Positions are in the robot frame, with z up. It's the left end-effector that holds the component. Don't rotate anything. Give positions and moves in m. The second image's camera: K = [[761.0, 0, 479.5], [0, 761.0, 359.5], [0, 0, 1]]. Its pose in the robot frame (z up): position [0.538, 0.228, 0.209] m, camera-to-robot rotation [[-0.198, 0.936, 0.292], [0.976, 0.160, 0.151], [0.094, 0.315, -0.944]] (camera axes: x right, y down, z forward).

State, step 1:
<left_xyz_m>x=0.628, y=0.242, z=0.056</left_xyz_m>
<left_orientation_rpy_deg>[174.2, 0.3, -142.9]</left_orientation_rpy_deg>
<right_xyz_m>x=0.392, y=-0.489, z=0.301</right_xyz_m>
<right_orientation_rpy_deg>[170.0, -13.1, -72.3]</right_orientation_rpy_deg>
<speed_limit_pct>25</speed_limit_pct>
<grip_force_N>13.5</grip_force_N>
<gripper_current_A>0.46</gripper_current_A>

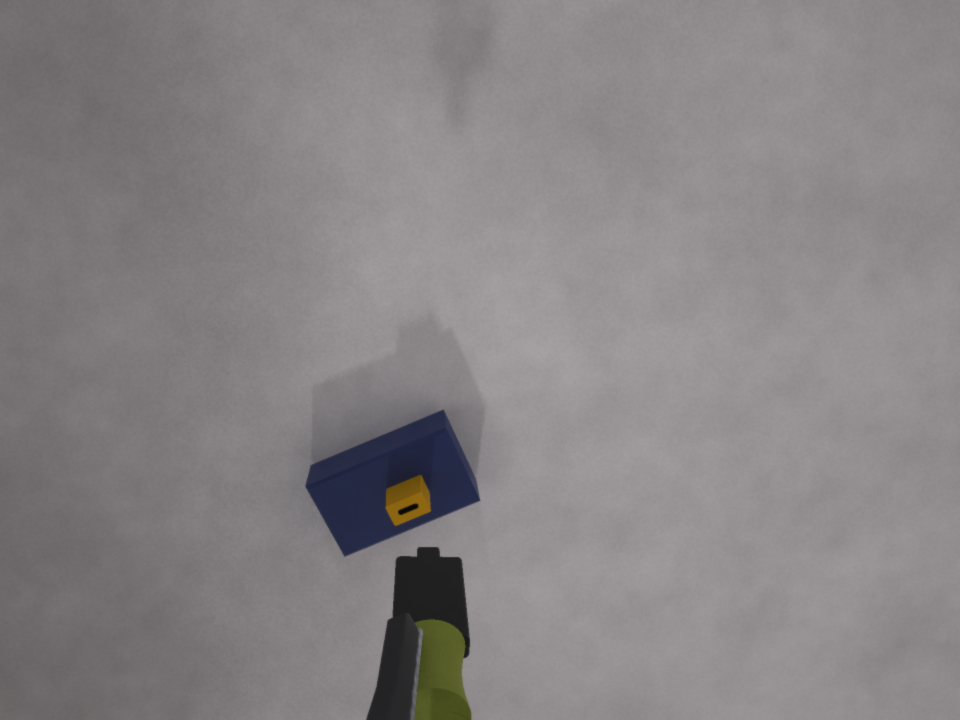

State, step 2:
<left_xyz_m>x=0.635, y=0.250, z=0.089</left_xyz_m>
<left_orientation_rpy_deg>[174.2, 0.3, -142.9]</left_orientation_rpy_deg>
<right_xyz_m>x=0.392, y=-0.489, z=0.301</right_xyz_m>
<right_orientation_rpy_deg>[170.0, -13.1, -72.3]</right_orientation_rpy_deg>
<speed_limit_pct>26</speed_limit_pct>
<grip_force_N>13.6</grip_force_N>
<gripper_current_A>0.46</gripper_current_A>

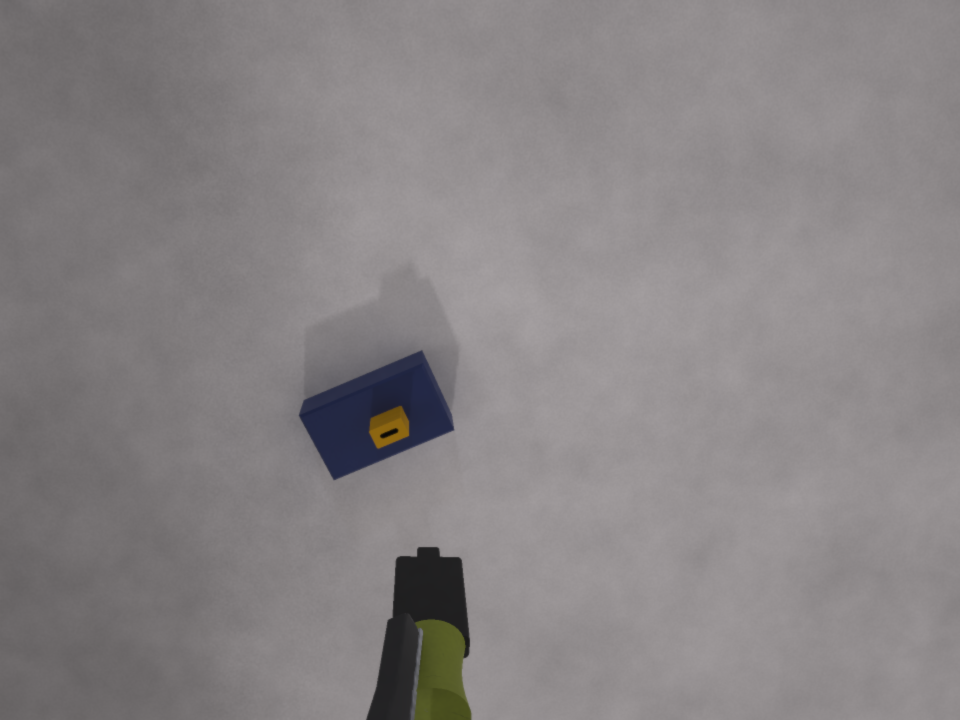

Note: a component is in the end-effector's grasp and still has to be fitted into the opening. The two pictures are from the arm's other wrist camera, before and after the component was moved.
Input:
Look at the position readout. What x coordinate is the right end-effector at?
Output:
0.392 m

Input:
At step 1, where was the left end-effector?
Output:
x=0.628, y=0.242, z=0.056

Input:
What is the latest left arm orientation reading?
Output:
[174.2, 0.3, -142.9]
